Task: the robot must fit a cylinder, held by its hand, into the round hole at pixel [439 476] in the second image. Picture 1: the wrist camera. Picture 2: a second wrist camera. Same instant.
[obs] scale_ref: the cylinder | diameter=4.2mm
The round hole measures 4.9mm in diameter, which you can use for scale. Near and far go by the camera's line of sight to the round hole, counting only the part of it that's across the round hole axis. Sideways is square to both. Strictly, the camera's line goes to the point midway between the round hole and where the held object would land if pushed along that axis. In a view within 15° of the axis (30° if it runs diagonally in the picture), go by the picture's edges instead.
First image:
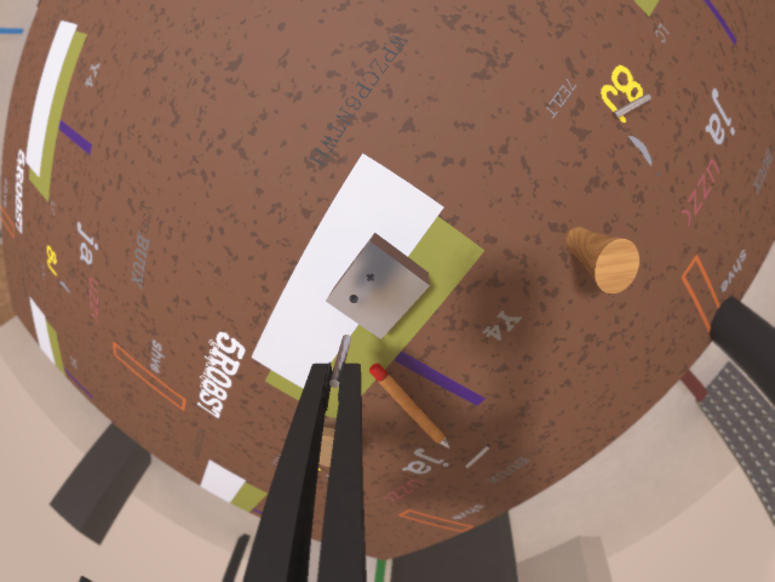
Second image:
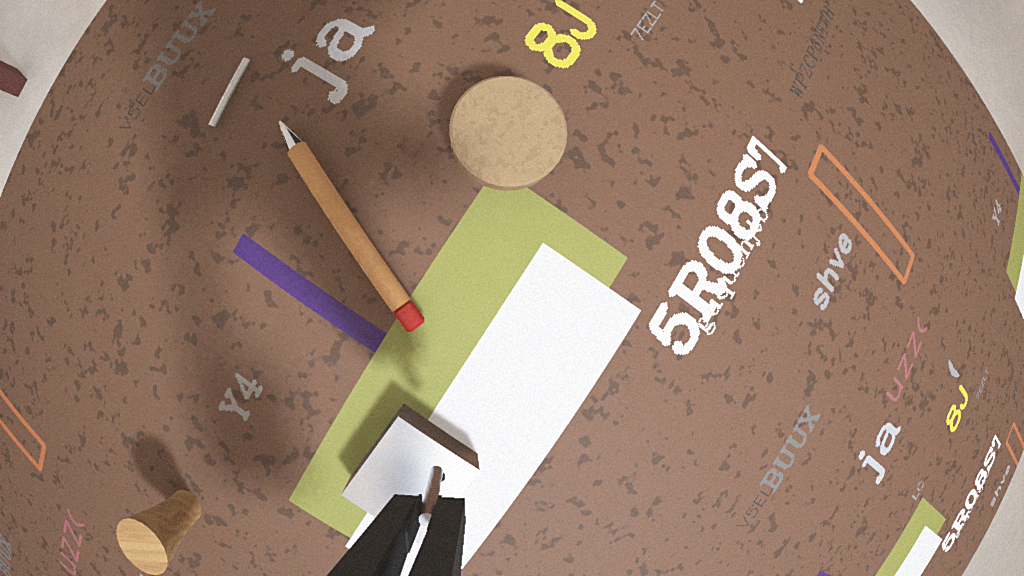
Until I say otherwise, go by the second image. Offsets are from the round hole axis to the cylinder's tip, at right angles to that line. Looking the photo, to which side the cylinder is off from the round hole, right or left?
Left

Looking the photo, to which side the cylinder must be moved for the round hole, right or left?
Right

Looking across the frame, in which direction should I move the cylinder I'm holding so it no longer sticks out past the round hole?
To the right.

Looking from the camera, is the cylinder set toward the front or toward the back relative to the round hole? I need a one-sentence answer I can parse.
It is set toward the front.

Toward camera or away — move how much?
10.7 mm away from the camera.

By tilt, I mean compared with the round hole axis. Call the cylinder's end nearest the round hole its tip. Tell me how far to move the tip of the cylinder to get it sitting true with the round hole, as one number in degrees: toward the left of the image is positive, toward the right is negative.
3°

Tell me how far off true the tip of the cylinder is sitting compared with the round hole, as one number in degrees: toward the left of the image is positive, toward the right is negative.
-3°
